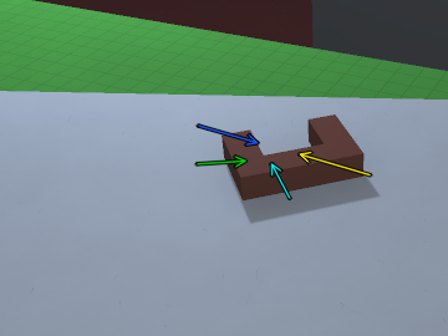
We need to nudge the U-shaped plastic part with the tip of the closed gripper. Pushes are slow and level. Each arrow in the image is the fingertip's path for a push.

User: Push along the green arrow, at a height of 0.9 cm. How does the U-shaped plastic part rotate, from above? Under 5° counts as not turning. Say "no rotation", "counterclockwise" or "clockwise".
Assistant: no rotation
